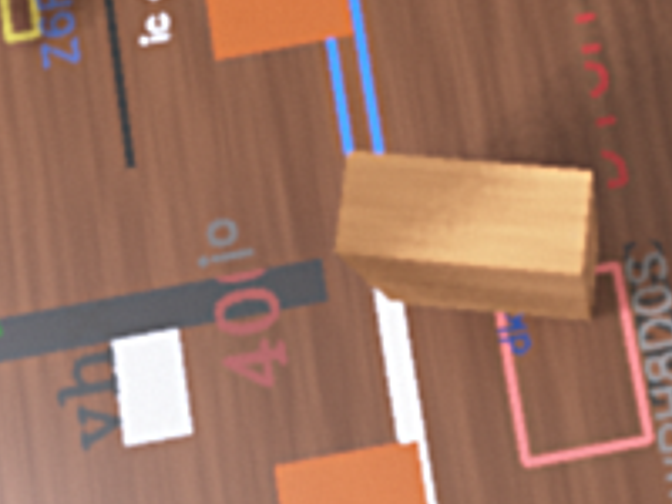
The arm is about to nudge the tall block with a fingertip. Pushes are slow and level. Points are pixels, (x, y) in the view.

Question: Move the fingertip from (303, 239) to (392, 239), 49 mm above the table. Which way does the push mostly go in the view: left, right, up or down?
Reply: right

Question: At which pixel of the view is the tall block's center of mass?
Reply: (480, 243)

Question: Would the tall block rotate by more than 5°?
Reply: No
